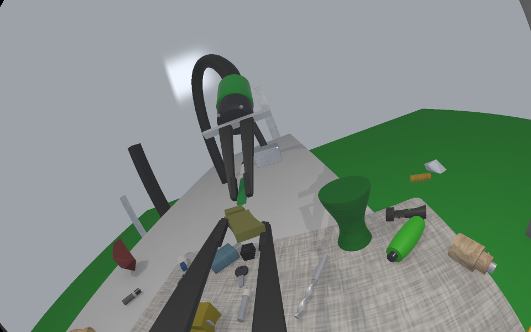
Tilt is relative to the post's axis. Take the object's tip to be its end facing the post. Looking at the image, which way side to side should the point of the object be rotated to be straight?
Right

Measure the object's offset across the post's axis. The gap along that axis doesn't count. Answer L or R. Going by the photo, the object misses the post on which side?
L

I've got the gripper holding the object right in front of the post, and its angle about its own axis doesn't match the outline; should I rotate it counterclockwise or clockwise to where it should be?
Rotate it 15° counterclockwise.

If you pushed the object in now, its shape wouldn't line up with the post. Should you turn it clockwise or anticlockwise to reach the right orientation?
Turn it anticlockwise.

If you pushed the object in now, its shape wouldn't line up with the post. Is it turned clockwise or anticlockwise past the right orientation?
It's turned clockwise past it.

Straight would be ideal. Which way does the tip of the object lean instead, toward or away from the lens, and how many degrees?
Away from the lens, 13°

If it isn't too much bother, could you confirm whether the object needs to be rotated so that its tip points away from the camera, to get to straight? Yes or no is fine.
No

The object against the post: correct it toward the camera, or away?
toward the camera

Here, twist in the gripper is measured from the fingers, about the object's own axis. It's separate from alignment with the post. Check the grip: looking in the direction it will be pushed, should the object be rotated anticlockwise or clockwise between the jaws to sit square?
It should be rotated clockwise between the jaws.

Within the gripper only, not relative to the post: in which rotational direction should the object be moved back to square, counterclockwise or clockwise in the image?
Clockwise
